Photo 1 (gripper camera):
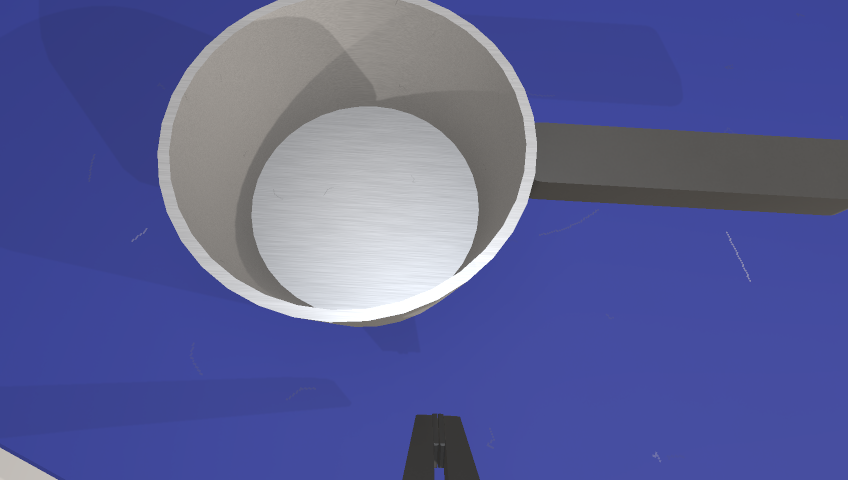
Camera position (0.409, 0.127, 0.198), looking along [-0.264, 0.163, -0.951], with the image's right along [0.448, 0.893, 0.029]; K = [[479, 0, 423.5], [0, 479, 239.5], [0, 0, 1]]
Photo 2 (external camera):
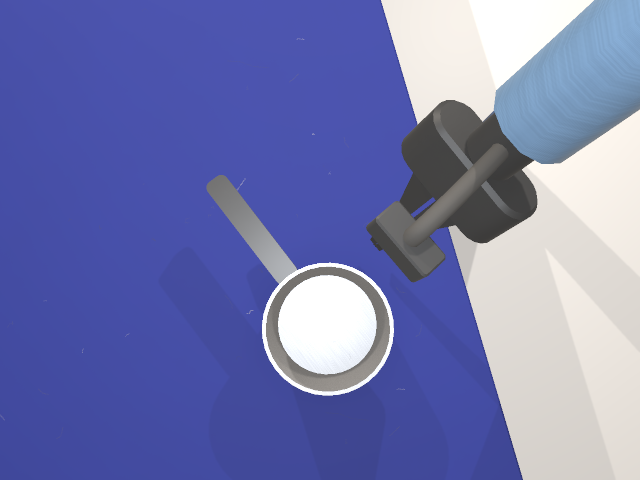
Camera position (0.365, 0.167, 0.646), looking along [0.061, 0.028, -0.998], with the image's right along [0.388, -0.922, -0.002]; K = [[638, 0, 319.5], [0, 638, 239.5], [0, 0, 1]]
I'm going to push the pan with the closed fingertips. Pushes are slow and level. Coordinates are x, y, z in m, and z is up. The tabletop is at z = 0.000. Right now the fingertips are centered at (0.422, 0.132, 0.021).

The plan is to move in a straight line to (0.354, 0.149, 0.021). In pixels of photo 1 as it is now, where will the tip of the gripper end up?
(396, 235)

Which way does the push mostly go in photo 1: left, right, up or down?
up

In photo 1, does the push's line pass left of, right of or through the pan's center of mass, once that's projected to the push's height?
Through it

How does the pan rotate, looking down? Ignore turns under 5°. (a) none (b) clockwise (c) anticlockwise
a
